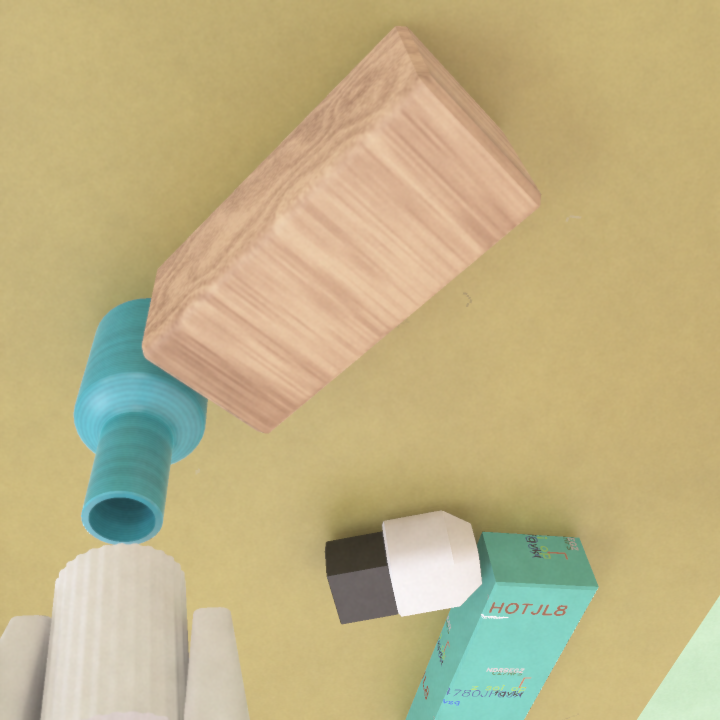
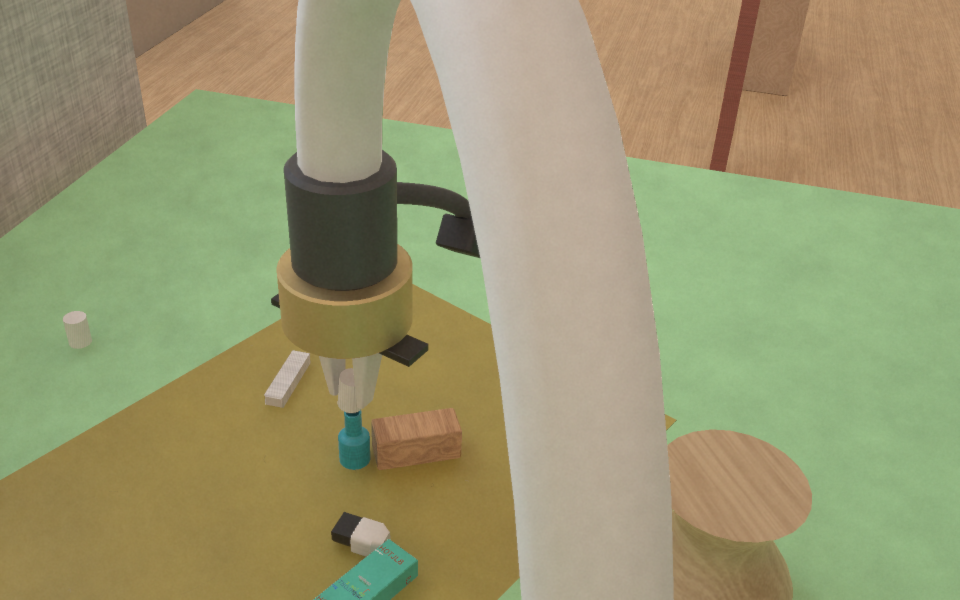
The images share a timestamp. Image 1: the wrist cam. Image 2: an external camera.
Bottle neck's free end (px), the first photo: [122, 520]
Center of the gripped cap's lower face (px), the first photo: [121, 585]
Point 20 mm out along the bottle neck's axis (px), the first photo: [101, 635]
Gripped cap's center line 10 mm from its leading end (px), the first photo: [119, 646]
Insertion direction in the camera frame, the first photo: [-0.09, -0.60, 0.80]
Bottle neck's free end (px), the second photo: [352, 411]
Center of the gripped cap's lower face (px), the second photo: [350, 403]
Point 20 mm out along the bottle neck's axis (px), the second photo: [351, 389]
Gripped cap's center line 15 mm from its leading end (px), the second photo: [352, 387]
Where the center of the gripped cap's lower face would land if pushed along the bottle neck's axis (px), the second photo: [351, 414]
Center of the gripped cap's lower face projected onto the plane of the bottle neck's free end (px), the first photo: [130, 532]
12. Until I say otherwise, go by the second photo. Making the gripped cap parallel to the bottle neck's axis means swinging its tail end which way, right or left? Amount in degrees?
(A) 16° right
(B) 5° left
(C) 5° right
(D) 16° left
B
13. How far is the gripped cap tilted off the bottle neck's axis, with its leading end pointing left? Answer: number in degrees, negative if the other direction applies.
5
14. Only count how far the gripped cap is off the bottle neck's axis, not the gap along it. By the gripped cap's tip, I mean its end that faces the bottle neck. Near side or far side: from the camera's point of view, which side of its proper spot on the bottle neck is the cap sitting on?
Near side
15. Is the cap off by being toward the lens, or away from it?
Toward the lens, 2.7 mm.
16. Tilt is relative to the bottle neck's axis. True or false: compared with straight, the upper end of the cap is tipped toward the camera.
True
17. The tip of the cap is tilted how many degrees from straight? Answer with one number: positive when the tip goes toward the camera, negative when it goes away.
-4°
